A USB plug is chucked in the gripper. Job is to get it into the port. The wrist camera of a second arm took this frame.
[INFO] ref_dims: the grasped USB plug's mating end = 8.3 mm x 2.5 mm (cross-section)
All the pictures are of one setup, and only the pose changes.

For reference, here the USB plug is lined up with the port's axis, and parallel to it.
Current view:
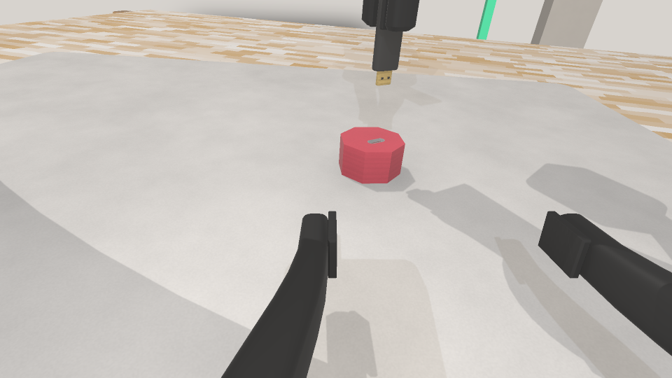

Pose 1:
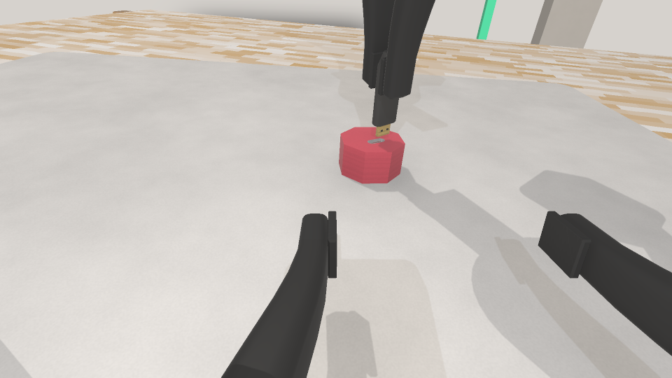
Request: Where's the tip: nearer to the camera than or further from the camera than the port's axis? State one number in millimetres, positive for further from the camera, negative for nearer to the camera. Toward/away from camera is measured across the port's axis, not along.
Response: +1.9
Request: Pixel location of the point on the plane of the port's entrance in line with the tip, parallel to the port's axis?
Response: (381, 140)
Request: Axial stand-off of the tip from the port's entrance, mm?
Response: 3.2 mm

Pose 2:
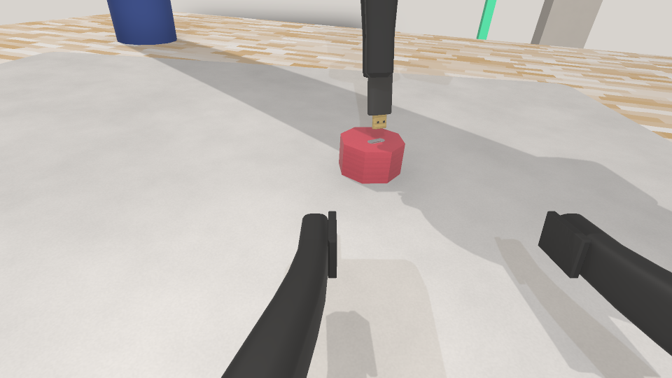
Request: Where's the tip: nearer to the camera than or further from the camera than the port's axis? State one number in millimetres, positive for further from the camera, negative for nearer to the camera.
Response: -1.4
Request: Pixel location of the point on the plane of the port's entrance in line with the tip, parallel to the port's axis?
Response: (377, 142)
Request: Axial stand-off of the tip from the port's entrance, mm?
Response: 7.7 mm

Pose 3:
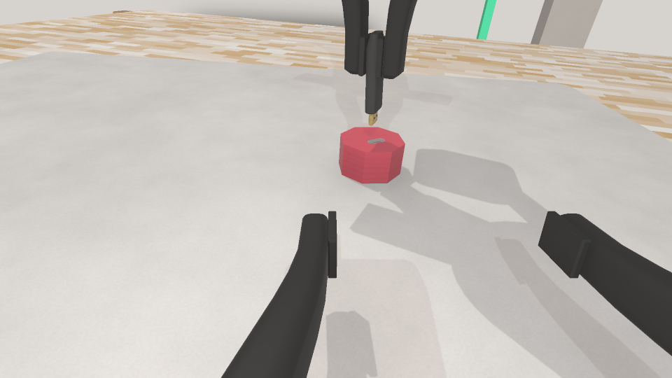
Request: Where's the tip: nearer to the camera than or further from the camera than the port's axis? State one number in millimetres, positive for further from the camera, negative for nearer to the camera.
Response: +0.2
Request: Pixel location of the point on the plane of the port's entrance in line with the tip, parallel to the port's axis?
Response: (370, 140)
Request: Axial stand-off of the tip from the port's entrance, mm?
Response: 9.9 mm
